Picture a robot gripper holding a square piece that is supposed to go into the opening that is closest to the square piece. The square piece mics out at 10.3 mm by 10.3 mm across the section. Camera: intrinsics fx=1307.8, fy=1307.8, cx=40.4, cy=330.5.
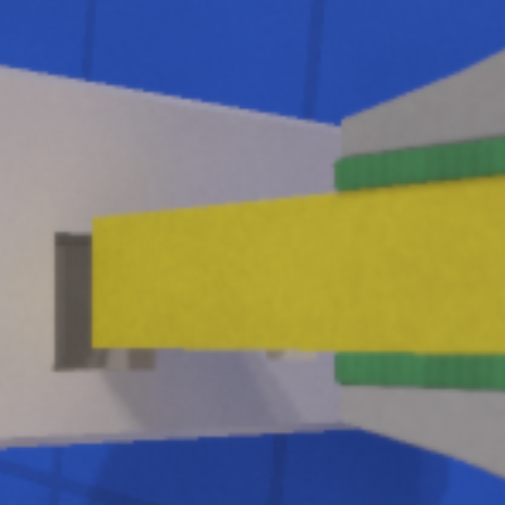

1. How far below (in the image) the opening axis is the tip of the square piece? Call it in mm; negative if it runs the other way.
-1

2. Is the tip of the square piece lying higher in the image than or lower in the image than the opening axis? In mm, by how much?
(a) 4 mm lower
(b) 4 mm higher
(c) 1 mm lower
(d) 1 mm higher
d

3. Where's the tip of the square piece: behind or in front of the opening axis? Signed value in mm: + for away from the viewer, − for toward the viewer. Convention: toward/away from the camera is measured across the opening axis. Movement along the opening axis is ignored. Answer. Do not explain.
+3
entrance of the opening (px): [106, 303]
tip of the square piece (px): [139, 283]
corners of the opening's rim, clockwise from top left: [55, 231], [155, 239], [154, 370], [53, 371]
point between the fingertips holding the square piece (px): [396, 274]
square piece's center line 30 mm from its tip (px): [464, 270]
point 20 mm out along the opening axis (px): [299, 298]
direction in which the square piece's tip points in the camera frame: [-0.63, 0.00, 0.78]
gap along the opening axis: 1 mm
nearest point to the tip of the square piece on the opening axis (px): [117, 303]
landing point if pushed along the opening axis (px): [128, 284]
